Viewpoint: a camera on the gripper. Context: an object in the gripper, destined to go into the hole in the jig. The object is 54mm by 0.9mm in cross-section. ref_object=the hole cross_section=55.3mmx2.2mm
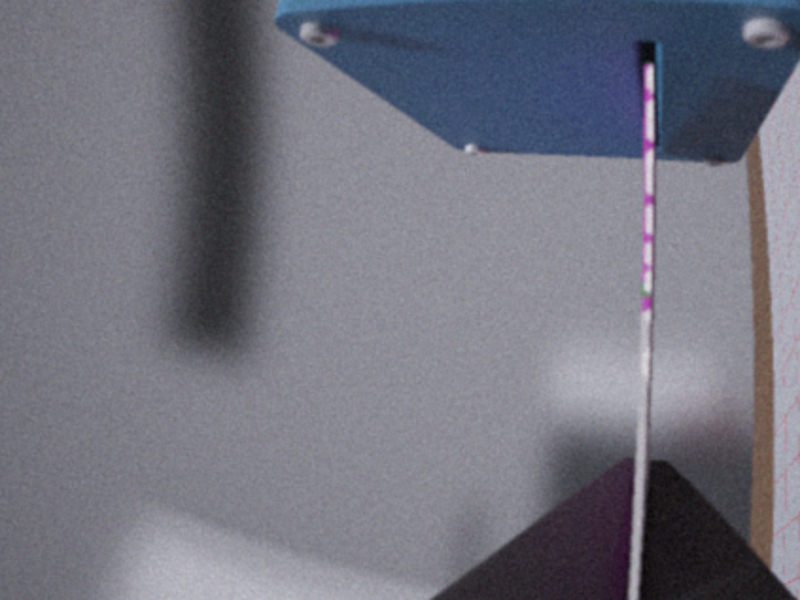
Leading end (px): x=652, y=119
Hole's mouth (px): x=650, y=110
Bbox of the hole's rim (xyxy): [636, 43, 658, 149]
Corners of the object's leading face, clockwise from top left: x=644, y=67, x=652, y=67, x=656, y=150, x=652, y=150
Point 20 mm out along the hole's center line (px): x=643, y=237
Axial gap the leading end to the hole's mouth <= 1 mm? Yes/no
Yes
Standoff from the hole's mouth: 0.8 mm
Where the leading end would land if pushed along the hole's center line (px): x=652, y=114
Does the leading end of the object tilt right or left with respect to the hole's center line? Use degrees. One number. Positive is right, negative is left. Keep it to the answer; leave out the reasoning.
-3
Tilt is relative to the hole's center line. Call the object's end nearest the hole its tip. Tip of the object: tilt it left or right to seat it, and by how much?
Right by 3°
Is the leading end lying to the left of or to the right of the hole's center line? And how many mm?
0.3 mm right
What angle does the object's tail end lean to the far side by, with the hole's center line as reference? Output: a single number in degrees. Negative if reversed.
1
